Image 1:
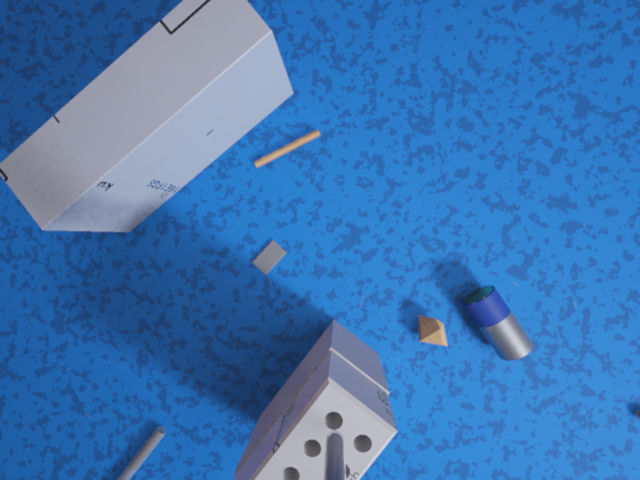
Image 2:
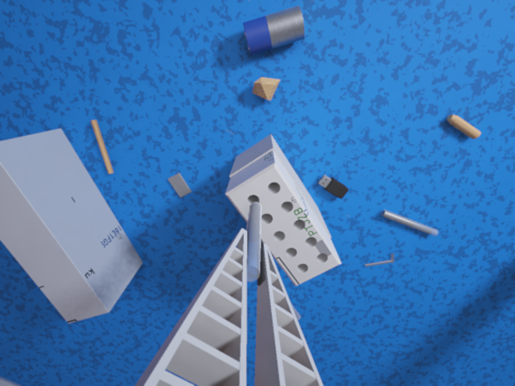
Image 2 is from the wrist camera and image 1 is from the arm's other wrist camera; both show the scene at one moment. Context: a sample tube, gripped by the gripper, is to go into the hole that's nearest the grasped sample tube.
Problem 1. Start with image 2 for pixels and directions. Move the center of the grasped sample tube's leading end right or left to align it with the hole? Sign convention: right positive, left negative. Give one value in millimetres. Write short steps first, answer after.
Tip at x=255, y=206, hole at x=253, y=200
Gap along the axis ≈ 11.9 mm
Pushed straight in, it lands at x=256, y=199
Its miss has a component of 2.6 px right
Scale that way ≈ 1.38 px/mm
Offset = 2.6 / 1.38 = 1.9 mm
So: -1.9
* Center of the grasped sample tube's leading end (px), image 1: x=335, y=438
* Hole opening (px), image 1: x=333, y=420
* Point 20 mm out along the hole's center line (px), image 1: x=332, y=446
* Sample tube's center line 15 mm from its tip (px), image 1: x=335, y=460
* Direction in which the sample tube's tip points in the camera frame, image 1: [0.05, 0.01, 1.00]
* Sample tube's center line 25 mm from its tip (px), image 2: x=254, y=223
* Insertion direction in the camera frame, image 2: [0.02, -0.37, 0.93]
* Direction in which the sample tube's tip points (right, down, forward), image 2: [0.03, -0.35, 0.94]
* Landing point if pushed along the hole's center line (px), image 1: x=335, y=424

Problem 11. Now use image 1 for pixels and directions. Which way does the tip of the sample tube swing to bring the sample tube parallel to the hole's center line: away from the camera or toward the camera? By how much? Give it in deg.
1° toward
